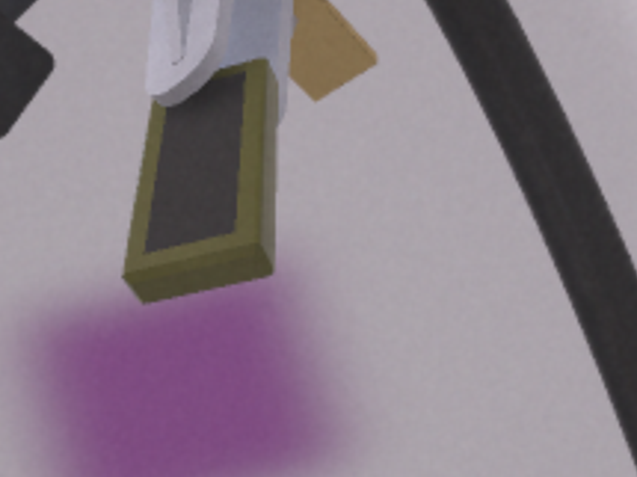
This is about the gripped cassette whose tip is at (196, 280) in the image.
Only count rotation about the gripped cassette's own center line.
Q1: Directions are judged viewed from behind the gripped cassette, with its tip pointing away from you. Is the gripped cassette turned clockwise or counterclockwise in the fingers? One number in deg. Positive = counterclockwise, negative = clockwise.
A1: 20
